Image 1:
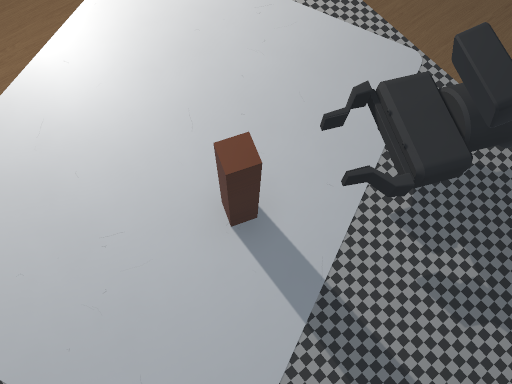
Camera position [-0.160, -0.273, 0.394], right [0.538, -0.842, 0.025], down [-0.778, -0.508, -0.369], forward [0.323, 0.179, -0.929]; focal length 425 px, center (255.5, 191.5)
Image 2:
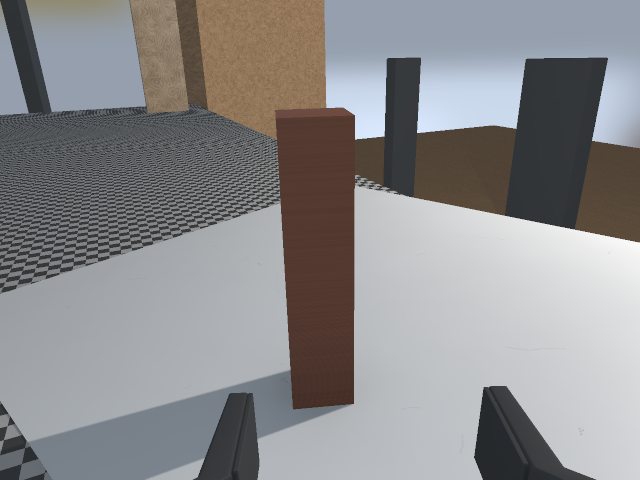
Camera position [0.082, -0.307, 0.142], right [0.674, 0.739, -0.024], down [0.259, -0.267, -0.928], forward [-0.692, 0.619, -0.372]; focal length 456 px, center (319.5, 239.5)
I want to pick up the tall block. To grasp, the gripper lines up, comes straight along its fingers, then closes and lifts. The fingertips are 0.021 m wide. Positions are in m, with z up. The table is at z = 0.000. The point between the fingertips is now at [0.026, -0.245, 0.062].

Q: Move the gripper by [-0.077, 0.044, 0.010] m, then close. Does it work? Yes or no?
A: Yes

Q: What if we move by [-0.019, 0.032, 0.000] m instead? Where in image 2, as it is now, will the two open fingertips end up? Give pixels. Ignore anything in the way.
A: [306, 339] and [475, 335]

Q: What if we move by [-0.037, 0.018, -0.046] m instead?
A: [248, 446] and [396, 442]

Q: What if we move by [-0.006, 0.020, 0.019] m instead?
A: [301, 316] and [504, 310]
